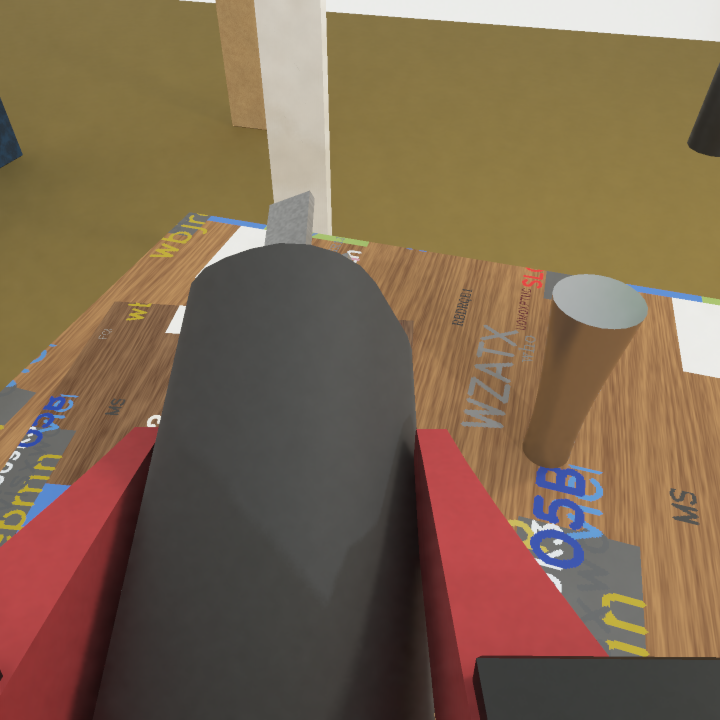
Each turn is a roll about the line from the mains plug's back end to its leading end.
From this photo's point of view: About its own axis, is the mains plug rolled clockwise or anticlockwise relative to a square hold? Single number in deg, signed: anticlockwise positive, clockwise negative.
24
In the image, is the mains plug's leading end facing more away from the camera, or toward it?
away
